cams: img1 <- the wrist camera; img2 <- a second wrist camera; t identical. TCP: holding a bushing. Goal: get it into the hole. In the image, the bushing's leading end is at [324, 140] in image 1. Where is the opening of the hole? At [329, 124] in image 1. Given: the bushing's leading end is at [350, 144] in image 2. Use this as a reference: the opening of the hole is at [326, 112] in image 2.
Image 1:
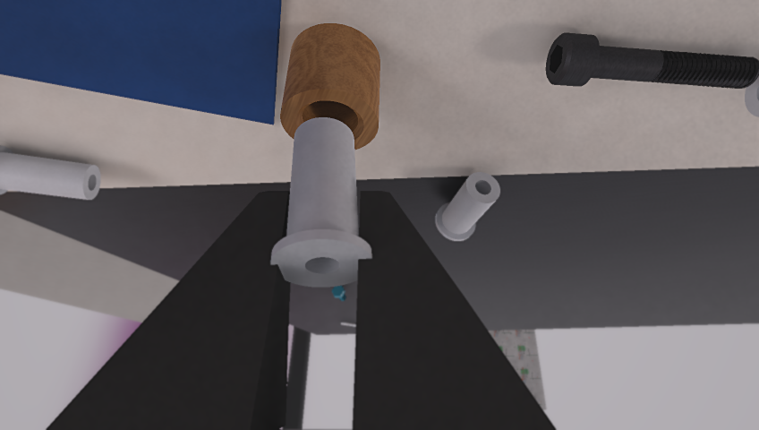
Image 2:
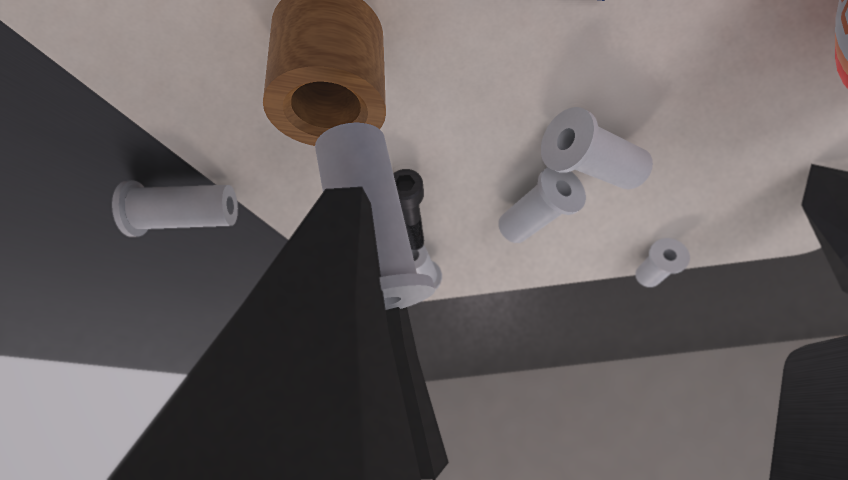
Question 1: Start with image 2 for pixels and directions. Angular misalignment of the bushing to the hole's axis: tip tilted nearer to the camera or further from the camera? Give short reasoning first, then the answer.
Tip at [350, 144]
10 mm back along its center line: [359, 188]
If it were straight, that would be at [350, 187]
The difference has a component of 1.0 px further from the camera
At about 2.69 px/mm, that's 1.0 / 2.69 = 0.4 mm
Its rear end leans asin(0.4 / 10) = 2° that way, so its tip points nearer to the camera
Answer: Nearer
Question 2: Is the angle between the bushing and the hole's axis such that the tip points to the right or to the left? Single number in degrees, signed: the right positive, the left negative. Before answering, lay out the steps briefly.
Tip at [350, 144]
10 mm back along its center line: [359, 188]
If it were straight, that would be at [350, 187]
The difference has a component of 9.4 px to the right
At about 5.28 px/mm, that's 9.4 / 5.28 = 1.8 mm
Its rear end leans asin(1.8 / 10) = 10° that way, so its tip points to the left
Answer: -10
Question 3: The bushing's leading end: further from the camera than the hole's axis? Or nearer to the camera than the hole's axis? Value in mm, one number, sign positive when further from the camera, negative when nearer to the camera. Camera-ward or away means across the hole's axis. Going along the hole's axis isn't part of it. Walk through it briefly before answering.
Image 2: tip at [350, 144], hole at [326, 112]
Image 1: tip at [324, 140], hole at [329, 124]
Let g be the gap along the axis, d the offset away from image 2's camera, and s the offset to the right in image 2
s ≈ 5.0 mm
In image 2 it looks 5.7 mm out along the axis: 0.77 g + 0.64 d - 0.02 s = 5.7
In image 1 it looks -0.9 mm across the axis (right is positive): 0.99 d + 0.14 s = -0.9
Solving: g = 8.9 mm, d = -1.6 mm
Answer: -1.6
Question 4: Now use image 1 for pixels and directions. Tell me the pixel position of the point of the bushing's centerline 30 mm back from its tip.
[322, 252]
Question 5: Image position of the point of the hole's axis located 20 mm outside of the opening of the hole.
[323, 192]
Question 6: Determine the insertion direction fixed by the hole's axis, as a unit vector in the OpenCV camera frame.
[0.02, -0.90, 0.44]
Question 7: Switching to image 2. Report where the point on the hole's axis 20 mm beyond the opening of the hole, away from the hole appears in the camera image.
[323, 195]
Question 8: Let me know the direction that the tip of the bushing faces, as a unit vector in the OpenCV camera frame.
[-0.23, -0.92, 0.33]
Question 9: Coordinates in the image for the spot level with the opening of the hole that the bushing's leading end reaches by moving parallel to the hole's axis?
[350, 108]
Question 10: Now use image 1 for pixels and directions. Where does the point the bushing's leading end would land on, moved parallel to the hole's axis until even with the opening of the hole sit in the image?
[327, 110]
